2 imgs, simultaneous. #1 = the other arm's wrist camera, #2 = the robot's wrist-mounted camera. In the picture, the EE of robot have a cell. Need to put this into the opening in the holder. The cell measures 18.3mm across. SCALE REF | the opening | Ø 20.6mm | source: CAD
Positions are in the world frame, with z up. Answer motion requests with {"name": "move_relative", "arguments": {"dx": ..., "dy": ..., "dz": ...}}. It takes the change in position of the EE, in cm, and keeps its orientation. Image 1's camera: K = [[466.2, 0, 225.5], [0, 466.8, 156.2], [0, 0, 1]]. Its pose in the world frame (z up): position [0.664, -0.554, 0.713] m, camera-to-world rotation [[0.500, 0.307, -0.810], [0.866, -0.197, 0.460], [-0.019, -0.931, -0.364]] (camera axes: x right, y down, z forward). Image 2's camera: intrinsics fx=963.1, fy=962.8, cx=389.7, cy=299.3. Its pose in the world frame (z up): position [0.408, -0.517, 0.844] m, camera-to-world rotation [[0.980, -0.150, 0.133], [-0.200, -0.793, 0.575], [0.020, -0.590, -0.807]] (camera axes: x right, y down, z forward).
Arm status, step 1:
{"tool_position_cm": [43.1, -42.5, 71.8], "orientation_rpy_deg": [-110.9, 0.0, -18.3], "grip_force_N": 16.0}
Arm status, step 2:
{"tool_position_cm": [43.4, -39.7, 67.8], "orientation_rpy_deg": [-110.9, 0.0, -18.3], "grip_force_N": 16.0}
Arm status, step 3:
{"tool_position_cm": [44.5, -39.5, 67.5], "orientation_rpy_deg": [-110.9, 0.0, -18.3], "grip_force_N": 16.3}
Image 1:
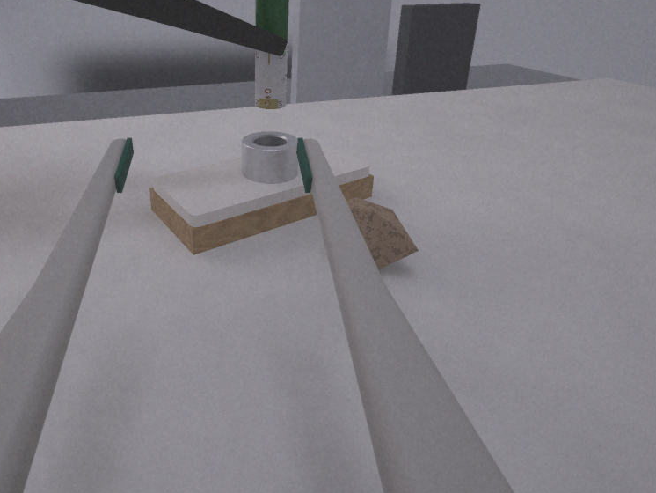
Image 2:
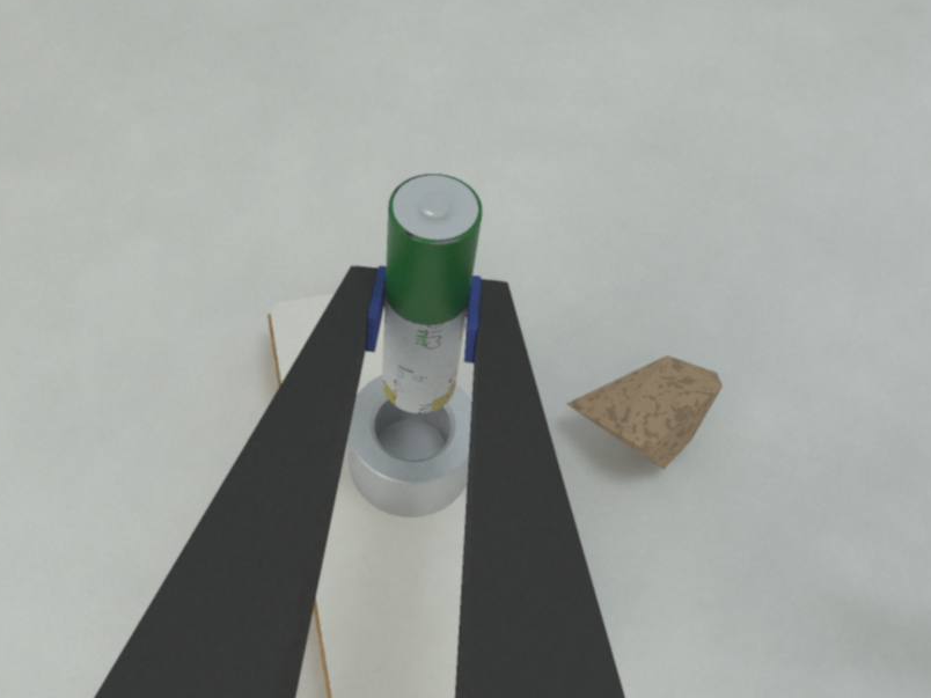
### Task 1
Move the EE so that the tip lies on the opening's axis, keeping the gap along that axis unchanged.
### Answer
{"name": "move_relative", "arguments": {"dx": 0.0, "dy": 0.1, "dz": 0.0}}
